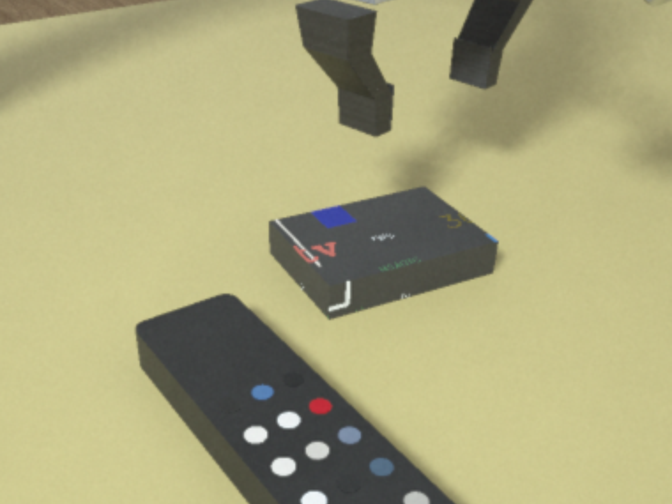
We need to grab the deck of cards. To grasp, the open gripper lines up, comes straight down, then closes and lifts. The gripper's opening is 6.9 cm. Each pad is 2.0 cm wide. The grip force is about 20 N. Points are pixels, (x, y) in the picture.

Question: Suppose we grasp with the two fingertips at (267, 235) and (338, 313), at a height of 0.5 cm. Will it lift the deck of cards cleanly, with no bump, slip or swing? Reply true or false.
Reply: true
